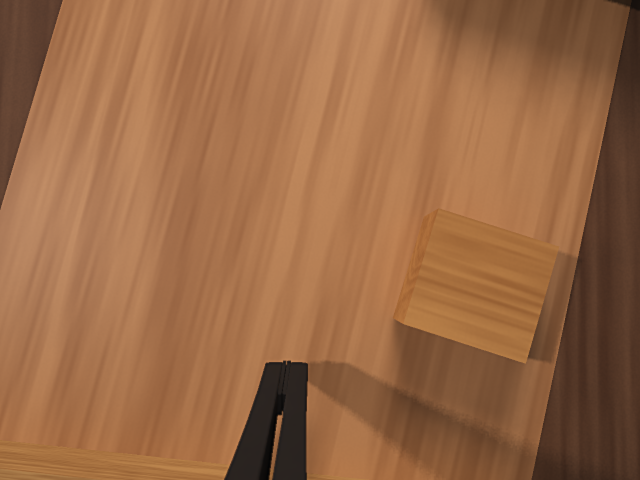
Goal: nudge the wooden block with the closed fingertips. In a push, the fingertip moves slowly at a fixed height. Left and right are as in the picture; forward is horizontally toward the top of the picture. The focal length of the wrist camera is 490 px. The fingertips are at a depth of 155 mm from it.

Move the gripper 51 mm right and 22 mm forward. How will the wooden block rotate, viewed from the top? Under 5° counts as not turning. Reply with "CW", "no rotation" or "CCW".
no rotation

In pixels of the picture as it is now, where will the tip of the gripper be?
(445, 300)

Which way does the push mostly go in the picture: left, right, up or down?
right
